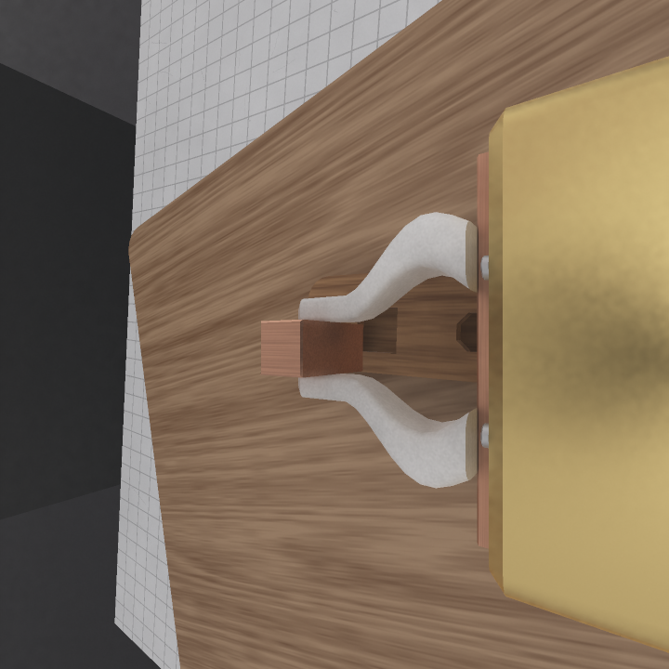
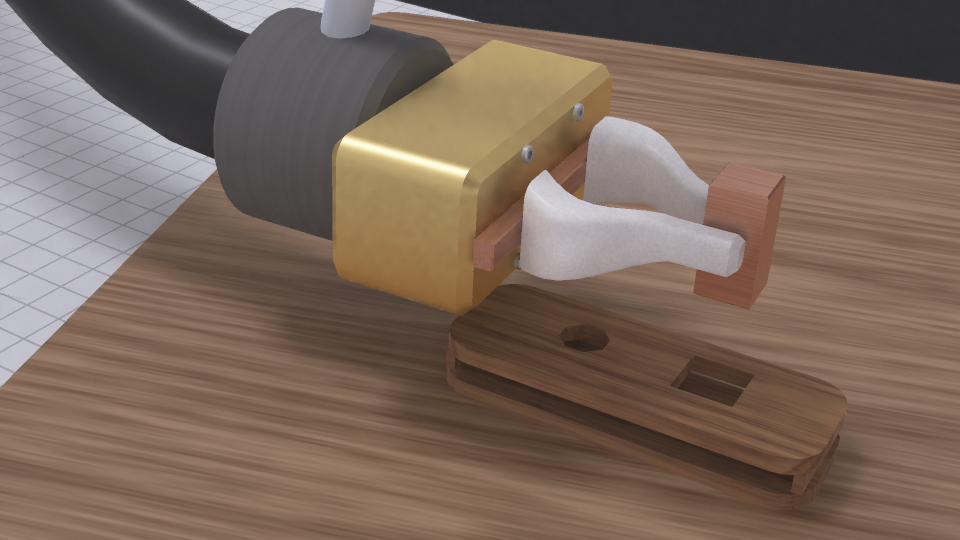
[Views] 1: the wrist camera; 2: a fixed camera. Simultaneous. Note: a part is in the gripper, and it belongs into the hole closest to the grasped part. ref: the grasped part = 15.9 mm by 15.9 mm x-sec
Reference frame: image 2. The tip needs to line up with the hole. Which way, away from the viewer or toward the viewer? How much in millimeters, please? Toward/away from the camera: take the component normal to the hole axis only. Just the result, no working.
Toward, 6.9 mm
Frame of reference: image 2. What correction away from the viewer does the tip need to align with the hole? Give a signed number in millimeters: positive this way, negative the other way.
-6.9
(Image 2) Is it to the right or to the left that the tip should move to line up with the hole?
Left
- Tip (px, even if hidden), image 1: (344, 347)
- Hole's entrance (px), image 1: (376, 330)
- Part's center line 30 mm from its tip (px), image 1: (288, 348)
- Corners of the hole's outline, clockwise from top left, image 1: (357, 308), (397, 307), (396, 353), (356, 351)
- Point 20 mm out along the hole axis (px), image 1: (350, 328)
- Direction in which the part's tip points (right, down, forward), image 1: [0.57, 0.01, 0.82]
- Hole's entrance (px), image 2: (712, 380)
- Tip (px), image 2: (730, 289)
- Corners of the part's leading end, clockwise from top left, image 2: (713, 270), (764, 284), (748, 309), (695, 294)
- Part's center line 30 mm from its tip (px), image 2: (746, 191)
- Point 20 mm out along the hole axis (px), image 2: (722, 319)
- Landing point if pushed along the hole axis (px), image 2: (717, 367)
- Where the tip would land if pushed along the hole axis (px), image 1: (378, 347)
